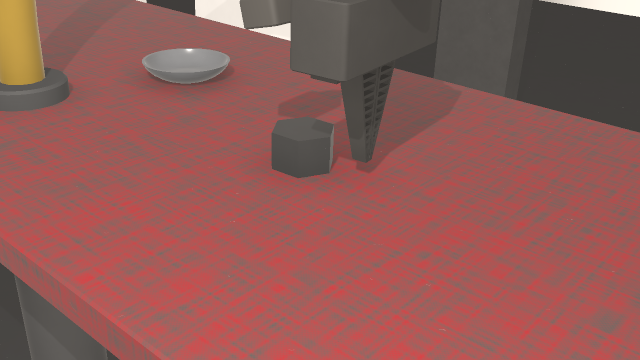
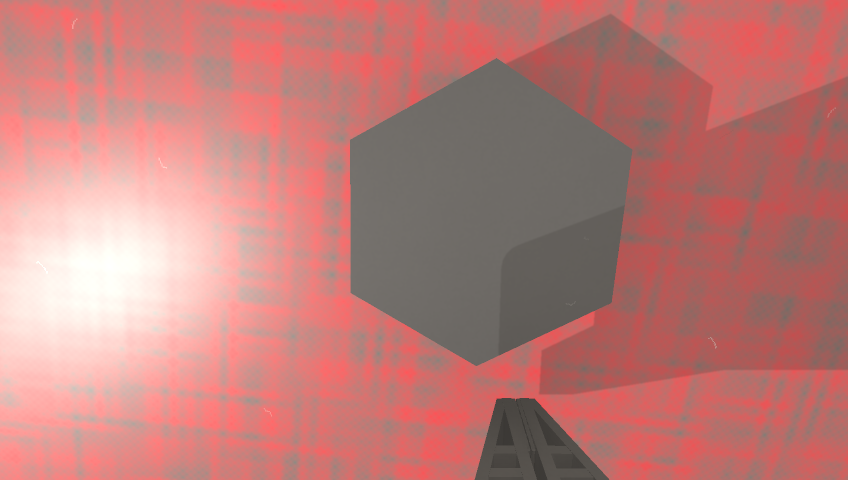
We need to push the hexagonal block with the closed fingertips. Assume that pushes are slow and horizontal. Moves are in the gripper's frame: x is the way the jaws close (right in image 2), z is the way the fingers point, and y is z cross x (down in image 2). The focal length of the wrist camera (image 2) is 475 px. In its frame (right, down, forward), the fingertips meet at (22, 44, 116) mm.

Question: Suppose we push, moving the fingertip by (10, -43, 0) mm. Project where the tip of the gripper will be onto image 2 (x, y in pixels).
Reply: (567, 251)

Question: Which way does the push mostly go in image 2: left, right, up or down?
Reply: up

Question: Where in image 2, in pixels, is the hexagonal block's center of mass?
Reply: (477, 208)

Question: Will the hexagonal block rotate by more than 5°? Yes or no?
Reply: Yes
